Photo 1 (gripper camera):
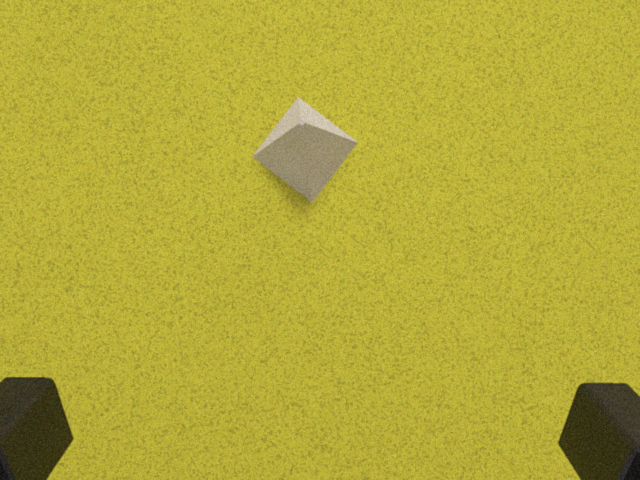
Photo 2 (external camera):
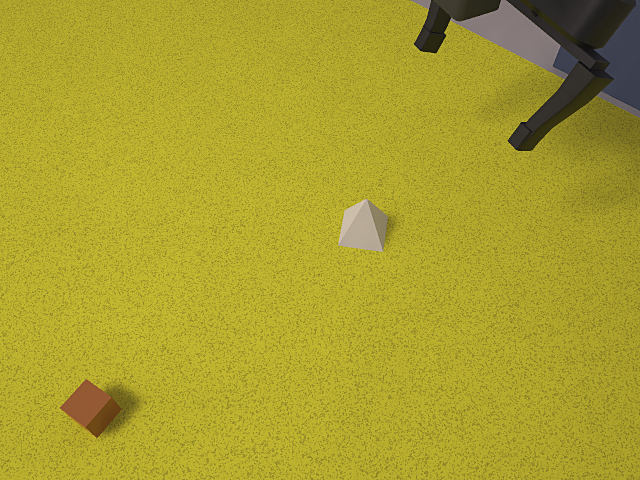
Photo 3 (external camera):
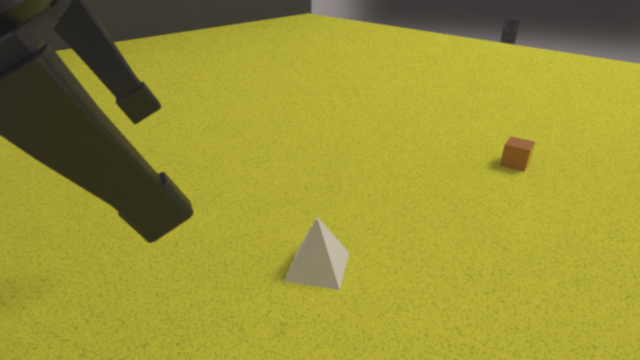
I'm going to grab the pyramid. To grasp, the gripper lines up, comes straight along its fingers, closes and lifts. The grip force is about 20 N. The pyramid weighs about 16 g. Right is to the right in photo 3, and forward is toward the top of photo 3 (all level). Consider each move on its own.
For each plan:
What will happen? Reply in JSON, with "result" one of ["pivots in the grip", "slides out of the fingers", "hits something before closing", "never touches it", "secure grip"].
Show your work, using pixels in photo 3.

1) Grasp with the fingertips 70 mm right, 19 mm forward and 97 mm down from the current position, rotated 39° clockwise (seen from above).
Open fingertips: (285, 350) and (332, 230)
Their height above the table: 8 mm
Way in: clear.
The fingers overlap it by 28 mm from their tips.
Width at the pads: 32 mm
Once gripped, the pads press on it about 25° from head-on.
Weight: about 16 g
Center of mass: (317, 254)
The pads can hold that.
Answer: {"result": "secure grip"}

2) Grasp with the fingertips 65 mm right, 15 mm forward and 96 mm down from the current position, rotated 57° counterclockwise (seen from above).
Open fingertips: (224, 274) and (391, 292)
Their height above the table: 9 mm
Way in: clear.
Between the pads: nothing. They close 6 mm short of it.
Answer: {"result": "never touches it"}

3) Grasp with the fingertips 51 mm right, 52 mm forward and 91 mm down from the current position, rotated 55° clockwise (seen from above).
Open fingertips: (235, 287) and (324, 202)
Their height above the table: 14 mm
Way in: clear.
Between the pads: nothing. They close 5 mm short of it.
Answer: {"result": "never touches it"}

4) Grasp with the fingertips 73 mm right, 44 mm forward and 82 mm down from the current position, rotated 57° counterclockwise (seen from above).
Open fingertips: (242, 228) and (399, 242)
Their height above the table: 23 mm
Way in: clear.
The fingers overlap it by 17 mm from their tips.
Width at the pads: 17 mm
Once gripped, the pads press on it about 25° from head-on.
Weight: about 16 g
Center of mass: (317, 254)
The pads can hold that.
Answer: {"result": "secure grip"}

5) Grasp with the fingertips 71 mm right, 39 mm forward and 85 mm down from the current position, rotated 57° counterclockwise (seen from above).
Open fingertips: (238, 235) and (396, 250)
Their height above the table: 20 mm
Way in: clear.
The fingers overlap it by 17 mm from their tips.
Width at the pads: 20 mm
Once gripped, the pads press on it about 25° from head-on.
Weight: about 16 g
Center of mass: (317, 254)
The pads can hold that.
Answer: {"result": "secure grip"}
